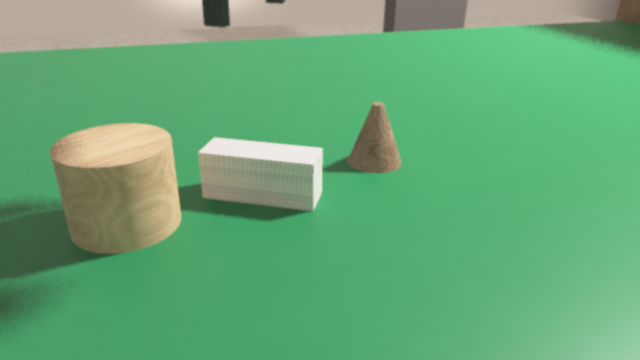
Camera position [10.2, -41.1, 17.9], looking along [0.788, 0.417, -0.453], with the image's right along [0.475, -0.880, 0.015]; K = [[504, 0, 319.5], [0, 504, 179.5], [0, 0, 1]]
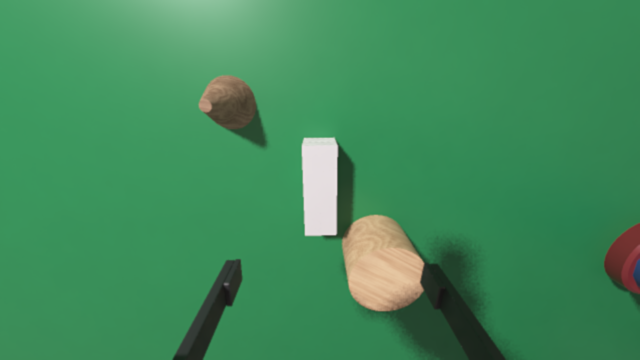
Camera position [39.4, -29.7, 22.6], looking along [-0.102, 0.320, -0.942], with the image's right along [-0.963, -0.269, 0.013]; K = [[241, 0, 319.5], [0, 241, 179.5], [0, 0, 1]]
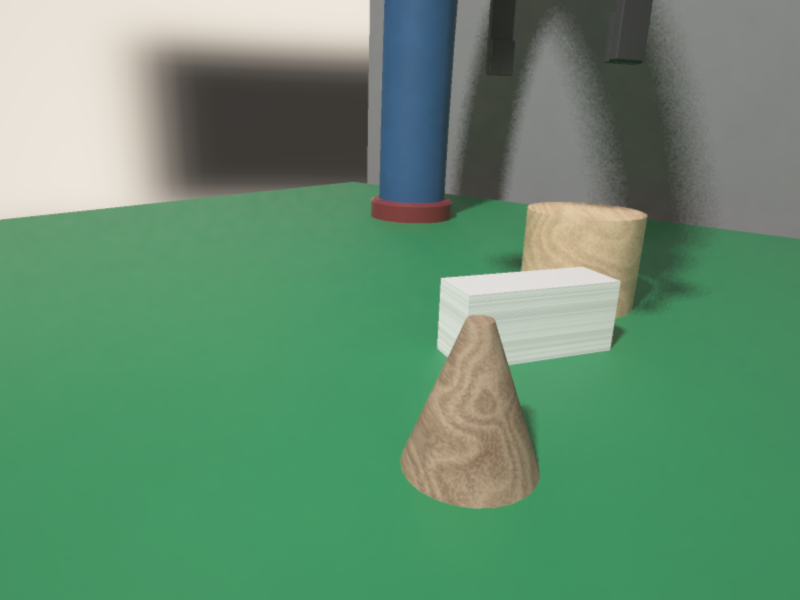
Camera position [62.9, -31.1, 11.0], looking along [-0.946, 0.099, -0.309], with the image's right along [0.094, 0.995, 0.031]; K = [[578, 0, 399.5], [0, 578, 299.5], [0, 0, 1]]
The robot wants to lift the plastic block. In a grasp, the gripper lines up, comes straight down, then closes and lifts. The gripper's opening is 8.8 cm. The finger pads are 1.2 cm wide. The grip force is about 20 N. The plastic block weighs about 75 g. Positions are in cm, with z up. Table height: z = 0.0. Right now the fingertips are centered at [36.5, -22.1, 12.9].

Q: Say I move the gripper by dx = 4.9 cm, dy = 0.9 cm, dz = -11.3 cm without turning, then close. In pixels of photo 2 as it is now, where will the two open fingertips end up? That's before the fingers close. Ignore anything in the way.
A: [223, 181] and [319, 183]

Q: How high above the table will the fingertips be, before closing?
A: 1.7 cm

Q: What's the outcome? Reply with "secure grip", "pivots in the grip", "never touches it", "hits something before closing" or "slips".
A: hits something before closing

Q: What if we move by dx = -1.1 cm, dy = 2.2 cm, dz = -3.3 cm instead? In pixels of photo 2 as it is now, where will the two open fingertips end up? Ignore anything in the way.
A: [268, 265] and [403, 267]

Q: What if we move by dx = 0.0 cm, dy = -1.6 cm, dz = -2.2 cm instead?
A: [258, 218] and [416, 222]

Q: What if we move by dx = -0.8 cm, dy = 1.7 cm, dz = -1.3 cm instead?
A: [257, 280] and [412, 282]
